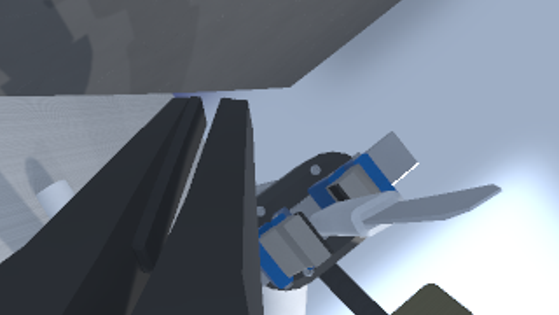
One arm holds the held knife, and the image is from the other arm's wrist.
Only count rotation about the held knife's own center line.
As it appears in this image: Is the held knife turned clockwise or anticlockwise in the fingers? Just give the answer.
Clockwise

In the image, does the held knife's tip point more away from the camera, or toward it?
Toward

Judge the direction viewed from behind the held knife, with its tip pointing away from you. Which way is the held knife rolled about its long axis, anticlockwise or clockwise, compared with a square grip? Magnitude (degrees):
11° anticlockwise

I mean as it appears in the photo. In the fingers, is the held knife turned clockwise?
Yes
